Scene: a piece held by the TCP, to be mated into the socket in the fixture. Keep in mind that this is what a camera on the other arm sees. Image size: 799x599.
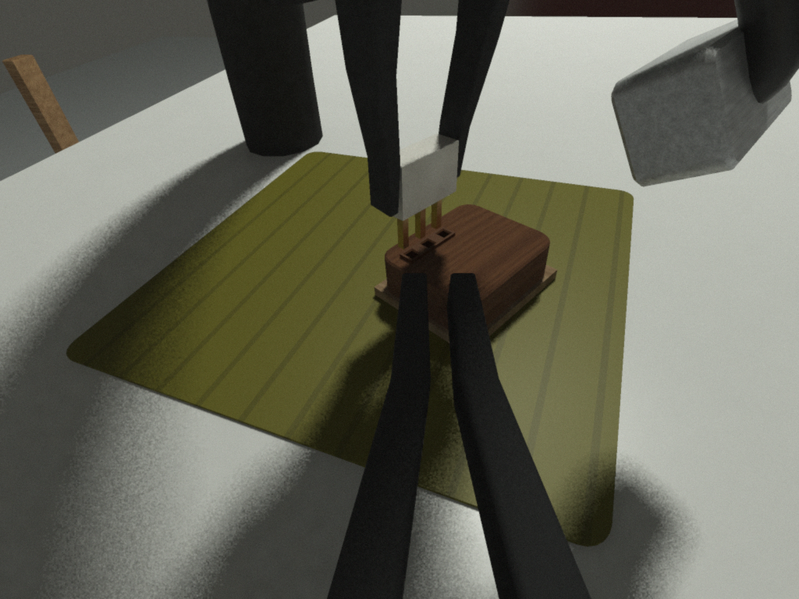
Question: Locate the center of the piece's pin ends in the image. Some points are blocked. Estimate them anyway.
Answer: (420, 236)
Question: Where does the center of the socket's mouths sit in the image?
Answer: (428, 243)
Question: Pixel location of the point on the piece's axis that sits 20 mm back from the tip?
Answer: (420, 199)
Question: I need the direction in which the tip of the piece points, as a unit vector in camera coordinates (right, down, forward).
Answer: [0.02, 0.77, 0.63]
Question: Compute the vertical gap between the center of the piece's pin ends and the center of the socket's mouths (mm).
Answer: 9.4 mm
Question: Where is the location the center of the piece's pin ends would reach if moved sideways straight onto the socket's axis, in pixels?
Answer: (427, 227)
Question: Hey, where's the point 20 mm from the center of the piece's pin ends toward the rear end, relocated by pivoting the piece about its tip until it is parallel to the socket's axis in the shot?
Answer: (418, 200)
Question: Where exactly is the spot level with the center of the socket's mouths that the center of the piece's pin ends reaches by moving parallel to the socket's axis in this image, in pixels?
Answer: (420, 251)
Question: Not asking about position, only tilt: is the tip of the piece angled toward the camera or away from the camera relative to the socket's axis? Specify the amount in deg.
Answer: toward, 2°
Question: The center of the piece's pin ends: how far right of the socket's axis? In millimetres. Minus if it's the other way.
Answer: -3.8
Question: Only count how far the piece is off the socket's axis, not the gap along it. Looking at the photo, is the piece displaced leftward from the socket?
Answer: Yes
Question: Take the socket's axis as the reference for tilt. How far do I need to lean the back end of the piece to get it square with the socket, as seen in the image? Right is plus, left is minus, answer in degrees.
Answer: -2°
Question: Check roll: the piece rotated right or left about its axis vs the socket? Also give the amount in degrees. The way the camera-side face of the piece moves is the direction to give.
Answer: right, 2°
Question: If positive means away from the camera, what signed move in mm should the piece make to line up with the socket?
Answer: +7.5 mm
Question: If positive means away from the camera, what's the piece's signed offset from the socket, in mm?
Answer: -7.5 mm
